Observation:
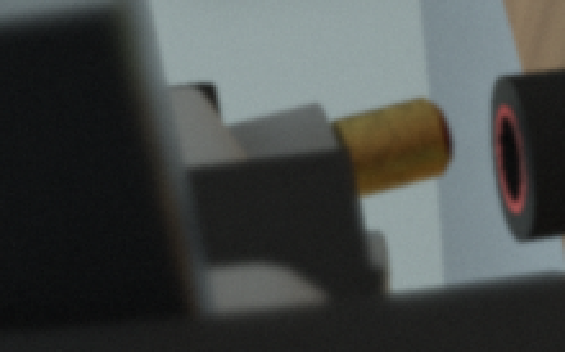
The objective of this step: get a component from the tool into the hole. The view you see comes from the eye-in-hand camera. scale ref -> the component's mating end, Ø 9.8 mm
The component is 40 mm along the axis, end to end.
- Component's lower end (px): (443, 133)
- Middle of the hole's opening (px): (510, 159)
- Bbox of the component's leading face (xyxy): [433, 105, 453, 161]
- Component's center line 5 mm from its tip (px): (404, 143)
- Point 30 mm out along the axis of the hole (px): (258, 190)
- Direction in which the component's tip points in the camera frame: [0.97, -0.25, 0.00]
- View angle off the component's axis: 74 degrees
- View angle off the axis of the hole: 76 degrees
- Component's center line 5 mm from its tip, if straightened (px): (402, 138)
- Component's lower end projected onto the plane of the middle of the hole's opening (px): (501, 126)
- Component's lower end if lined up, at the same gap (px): (450, 166)
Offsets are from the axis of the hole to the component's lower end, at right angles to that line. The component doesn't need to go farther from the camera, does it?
No, it doesn't.
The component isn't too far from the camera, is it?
Yes, it is.
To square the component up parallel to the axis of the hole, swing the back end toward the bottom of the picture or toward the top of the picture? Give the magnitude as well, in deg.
8 degrees up
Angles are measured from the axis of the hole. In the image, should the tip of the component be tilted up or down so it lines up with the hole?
down
